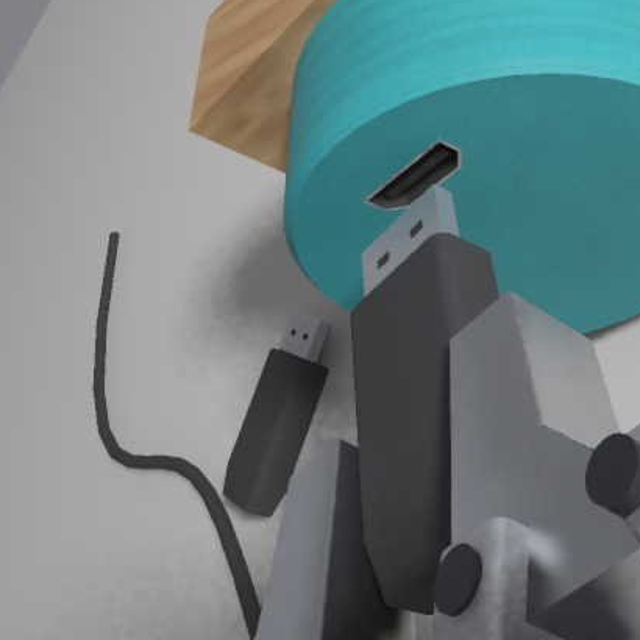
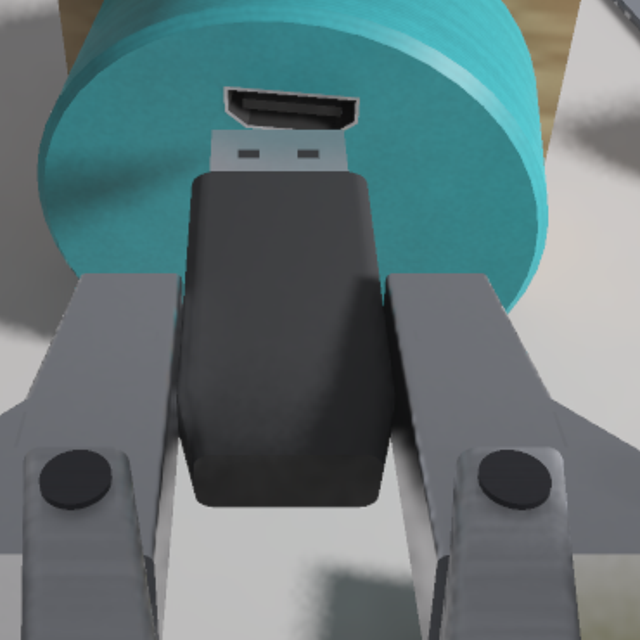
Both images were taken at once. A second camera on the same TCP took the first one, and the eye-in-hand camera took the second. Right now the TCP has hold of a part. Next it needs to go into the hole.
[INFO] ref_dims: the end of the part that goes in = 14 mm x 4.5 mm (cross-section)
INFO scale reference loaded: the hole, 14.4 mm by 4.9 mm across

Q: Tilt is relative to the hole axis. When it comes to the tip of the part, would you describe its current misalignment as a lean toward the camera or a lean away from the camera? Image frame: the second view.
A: Away

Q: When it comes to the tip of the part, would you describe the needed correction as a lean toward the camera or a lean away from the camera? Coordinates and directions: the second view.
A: Toward

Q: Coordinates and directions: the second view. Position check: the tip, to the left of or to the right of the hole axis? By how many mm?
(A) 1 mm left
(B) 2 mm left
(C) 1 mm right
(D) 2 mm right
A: A

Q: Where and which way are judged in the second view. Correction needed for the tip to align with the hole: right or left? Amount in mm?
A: 1 mm right

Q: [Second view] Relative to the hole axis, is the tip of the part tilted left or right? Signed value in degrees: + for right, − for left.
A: -8

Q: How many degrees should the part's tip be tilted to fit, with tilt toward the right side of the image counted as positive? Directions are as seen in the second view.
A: 8°

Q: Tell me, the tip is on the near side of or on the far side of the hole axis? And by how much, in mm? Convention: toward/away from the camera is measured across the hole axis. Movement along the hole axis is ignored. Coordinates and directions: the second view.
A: 1 mm to the near side

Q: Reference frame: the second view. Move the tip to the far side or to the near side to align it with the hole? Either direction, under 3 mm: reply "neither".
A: neither
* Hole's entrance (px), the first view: (417, 179)
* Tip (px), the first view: (411, 225)
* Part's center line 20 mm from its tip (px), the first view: (430, 365)
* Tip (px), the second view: (277, 145)
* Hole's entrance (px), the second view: (291, 112)
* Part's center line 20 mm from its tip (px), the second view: (281, 278)
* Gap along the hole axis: 7 mm
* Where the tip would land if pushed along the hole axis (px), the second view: (285, 106)
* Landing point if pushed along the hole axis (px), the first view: (409, 179)

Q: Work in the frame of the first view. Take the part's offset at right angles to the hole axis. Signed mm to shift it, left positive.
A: -1 mm

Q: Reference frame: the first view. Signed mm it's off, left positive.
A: 1 mm
